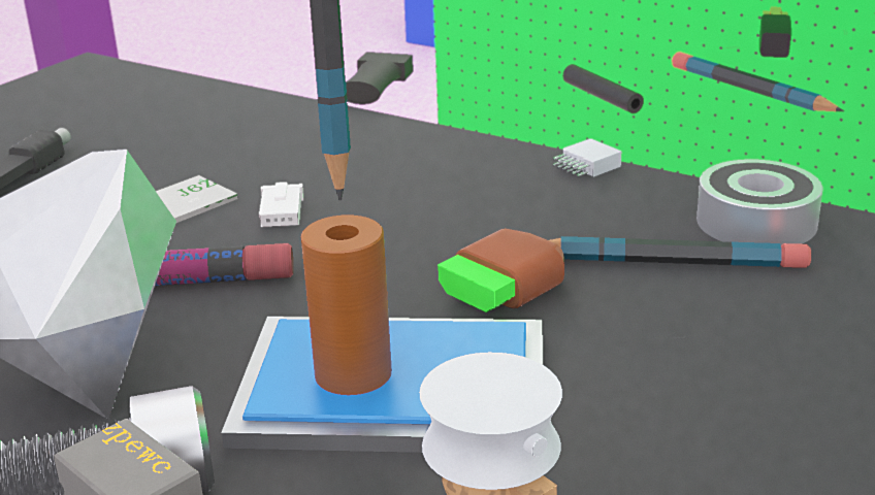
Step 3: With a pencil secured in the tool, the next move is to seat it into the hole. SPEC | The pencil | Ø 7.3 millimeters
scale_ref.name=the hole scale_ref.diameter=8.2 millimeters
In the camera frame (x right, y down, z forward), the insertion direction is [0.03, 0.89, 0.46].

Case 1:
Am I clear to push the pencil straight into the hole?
No. Swing the pencil's rear end 6° toward the viewer, pivoting on its bottom. Then slide it straight in.
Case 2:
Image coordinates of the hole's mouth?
(342, 232)
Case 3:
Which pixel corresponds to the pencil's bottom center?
(340, 199)
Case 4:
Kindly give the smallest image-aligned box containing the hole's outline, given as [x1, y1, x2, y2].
[325, 225, 359, 240]
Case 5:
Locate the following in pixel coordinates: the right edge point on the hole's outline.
(359, 231)
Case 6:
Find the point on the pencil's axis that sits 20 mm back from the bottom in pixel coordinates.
(333, 119)
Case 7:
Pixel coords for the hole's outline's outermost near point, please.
(342, 240)
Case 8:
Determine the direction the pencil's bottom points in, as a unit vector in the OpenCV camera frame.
[0.04, 0.93, 0.37]
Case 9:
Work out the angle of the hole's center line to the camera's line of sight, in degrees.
63
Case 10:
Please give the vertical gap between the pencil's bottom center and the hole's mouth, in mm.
9
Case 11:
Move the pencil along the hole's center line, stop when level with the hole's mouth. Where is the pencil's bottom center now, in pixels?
(342, 233)
